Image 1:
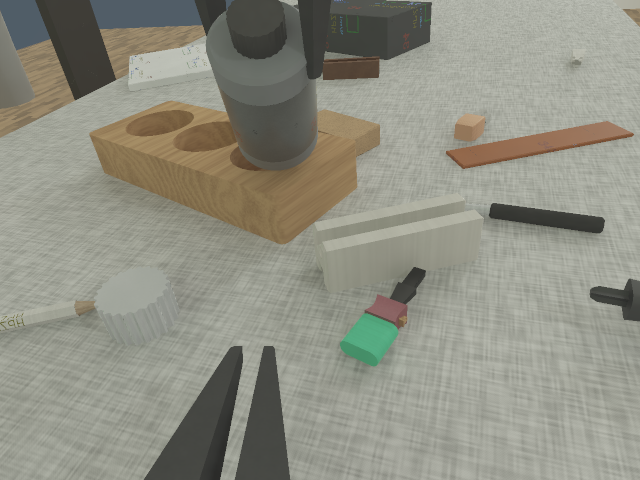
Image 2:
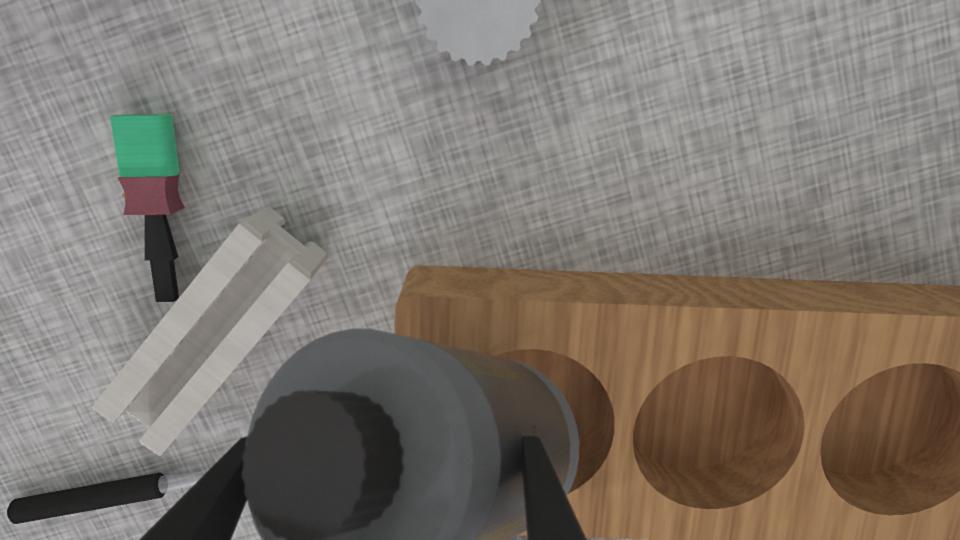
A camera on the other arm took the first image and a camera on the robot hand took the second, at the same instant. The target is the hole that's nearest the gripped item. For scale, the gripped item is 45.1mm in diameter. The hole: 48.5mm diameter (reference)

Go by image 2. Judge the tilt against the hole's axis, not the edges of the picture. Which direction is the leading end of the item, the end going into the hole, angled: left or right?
right
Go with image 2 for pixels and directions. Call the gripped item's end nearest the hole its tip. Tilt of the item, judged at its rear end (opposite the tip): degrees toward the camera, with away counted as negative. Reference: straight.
30°
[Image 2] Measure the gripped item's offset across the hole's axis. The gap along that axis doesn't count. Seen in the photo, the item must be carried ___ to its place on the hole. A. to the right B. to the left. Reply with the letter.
A
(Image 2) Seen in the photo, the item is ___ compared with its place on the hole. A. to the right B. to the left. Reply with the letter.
B
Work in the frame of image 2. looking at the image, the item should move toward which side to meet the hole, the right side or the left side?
the right side
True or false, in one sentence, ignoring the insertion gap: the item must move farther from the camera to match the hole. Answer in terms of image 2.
True, it must move farther from the camera.
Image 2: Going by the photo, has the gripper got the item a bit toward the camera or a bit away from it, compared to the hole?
A bit toward the camera, 2.9 mm.
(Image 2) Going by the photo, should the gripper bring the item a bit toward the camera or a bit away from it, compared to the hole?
A bit away from the camera, 2.9 mm.
